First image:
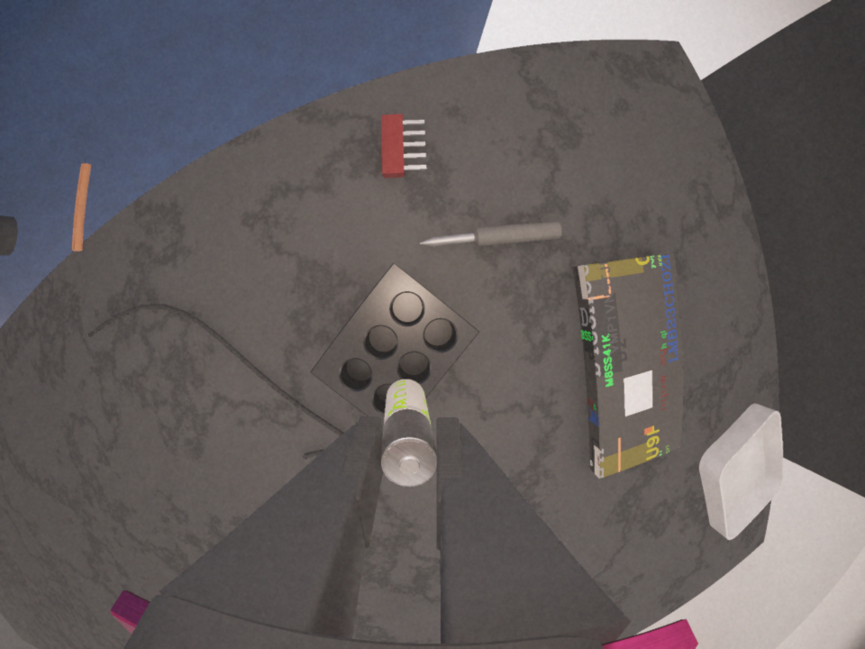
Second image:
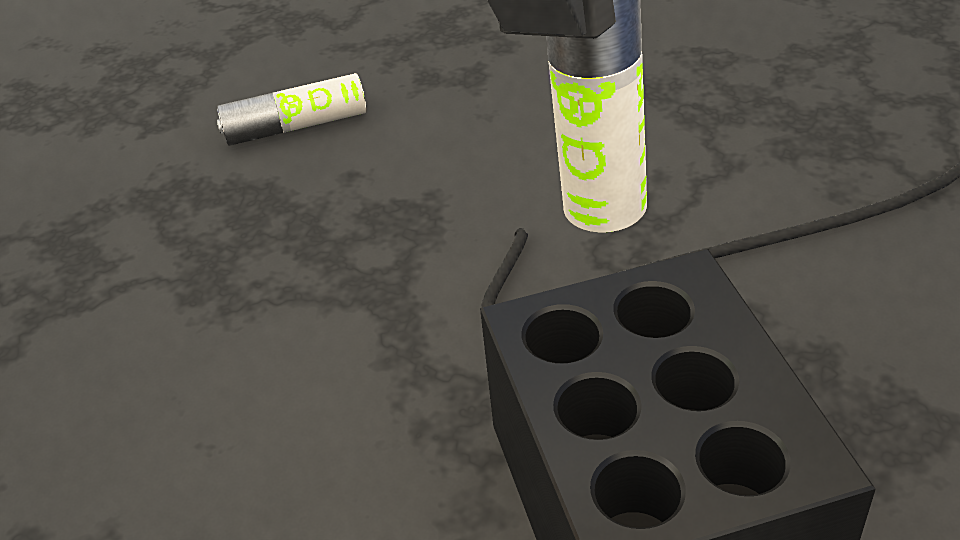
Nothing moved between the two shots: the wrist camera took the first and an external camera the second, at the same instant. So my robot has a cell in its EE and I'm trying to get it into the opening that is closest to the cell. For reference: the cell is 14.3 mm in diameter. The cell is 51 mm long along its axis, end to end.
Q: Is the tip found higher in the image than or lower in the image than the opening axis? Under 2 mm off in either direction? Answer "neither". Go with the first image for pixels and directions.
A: neither

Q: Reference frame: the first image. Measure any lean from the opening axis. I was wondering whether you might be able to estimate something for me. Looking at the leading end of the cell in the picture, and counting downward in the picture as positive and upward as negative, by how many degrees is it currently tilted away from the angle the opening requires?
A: -3°

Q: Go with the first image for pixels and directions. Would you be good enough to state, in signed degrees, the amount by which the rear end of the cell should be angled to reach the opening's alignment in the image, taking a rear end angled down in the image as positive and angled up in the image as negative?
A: -3°

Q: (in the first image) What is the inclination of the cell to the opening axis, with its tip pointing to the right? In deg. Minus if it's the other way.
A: -1

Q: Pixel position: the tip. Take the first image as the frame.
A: (405,397)

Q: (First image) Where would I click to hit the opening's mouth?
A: (414,368)

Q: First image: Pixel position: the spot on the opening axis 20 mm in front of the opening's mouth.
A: (414,377)

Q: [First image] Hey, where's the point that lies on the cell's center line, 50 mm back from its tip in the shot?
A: (409,463)

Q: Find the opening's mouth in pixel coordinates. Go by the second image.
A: (597,404)

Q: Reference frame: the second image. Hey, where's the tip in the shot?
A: (605,207)

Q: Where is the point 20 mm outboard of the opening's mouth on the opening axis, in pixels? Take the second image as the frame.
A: (596,336)

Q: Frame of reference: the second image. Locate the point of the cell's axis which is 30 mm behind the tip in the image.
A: (594,54)

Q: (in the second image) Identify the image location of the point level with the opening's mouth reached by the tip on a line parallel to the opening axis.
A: (604,391)

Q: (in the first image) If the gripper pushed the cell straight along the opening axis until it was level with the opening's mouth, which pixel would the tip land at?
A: (406,369)

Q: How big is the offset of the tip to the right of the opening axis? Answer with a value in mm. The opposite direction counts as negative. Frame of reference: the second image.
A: 1.5

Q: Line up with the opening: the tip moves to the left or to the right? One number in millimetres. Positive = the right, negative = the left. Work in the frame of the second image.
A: -1.5
